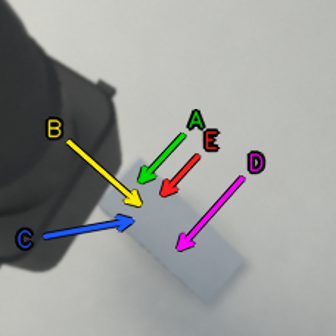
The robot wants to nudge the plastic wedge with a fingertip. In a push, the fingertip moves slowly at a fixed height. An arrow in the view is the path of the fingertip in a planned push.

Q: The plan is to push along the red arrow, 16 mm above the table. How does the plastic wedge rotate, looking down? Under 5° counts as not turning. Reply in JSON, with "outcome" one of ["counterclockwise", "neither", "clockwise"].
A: {"outcome": "counterclockwise"}
